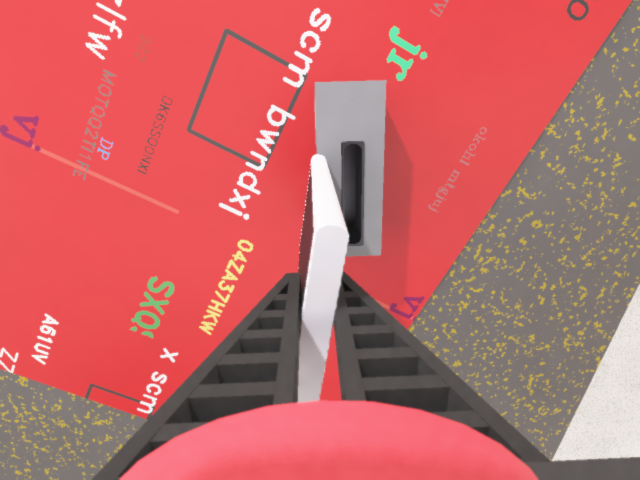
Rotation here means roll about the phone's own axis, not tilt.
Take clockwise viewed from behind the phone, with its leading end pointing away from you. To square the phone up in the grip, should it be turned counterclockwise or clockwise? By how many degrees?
Counterclockwise, 10°
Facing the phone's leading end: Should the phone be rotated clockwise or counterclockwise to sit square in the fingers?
Clockwise
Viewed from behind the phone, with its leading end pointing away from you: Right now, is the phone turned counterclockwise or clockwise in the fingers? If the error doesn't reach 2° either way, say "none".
Clockwise
